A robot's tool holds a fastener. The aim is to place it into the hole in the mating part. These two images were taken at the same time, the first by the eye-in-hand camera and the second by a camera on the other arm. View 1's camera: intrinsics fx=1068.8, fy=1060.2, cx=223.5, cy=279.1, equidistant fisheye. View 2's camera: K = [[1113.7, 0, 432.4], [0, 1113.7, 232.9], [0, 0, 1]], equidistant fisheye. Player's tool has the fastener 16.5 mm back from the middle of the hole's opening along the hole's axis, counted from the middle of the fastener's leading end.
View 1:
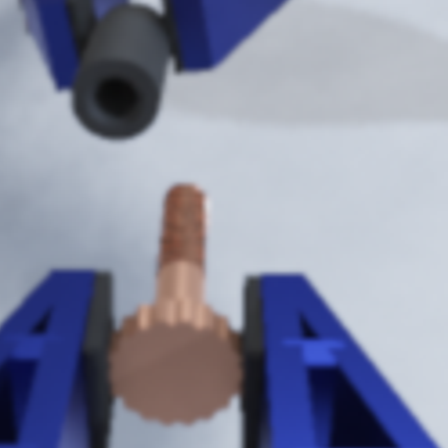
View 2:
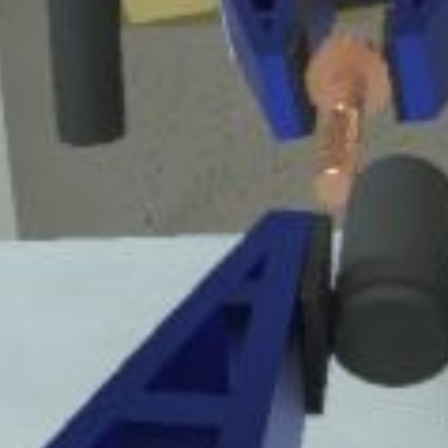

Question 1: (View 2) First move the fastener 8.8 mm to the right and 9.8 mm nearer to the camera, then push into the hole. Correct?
Yes. It's already straight, so go ahead.

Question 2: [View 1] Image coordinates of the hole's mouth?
(115, 100)

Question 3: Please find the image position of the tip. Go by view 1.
(185, 200)

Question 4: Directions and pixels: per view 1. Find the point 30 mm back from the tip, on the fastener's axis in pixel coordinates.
(177, 335)

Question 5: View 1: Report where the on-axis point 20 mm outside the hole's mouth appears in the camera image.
(96, 163)

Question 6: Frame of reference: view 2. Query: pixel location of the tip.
(335, 188)

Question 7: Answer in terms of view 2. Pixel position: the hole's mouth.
(402, 202)

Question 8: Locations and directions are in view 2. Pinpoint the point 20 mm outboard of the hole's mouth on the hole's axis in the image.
(408, 122)

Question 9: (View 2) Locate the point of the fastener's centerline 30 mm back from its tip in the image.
(347, 91)

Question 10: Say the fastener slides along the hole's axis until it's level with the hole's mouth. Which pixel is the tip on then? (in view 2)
(323, 258)

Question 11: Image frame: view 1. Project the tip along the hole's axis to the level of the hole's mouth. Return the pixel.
(191, 145)
